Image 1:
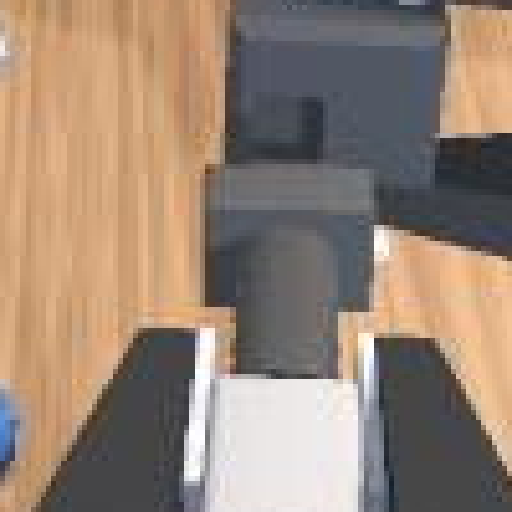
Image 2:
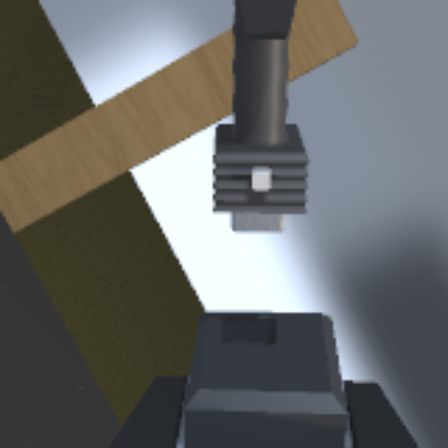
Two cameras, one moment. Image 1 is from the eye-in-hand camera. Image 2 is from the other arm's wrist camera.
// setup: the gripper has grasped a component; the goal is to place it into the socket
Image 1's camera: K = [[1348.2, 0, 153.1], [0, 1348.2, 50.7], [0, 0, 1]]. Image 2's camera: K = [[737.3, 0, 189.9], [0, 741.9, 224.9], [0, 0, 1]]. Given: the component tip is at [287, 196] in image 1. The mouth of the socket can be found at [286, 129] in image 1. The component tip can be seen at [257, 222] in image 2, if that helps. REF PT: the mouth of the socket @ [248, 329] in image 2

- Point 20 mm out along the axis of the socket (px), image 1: [285, 203]
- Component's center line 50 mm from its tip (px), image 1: [283, 464]
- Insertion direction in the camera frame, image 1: [0.10, -0.41, 0.91]
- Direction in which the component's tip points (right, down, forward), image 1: [0.10, -0.40, 0.91]
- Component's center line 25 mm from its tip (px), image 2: [260, 77]
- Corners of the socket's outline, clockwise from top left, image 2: [222, 315], [275, 316], [276, 344], [218, 343]
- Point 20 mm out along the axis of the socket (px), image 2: [247, 228]
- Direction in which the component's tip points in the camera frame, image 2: [0.01, 0.92, 0.38]
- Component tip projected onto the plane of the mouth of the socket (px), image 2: [257, 330]
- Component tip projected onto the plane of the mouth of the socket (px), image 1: [289, 119]
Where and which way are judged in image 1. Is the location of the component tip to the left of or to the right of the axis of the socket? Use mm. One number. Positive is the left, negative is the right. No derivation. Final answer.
-0.3
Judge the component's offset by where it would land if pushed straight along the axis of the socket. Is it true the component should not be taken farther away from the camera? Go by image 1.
No
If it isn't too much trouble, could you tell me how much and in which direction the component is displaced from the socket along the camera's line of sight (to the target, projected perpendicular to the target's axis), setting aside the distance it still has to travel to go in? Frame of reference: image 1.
1.6 mm toward the camera
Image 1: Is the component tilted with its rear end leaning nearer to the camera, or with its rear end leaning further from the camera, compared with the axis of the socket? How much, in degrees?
Nearer, 1°
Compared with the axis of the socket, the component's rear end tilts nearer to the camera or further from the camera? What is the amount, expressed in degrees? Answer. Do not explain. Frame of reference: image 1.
Nearer, 1°
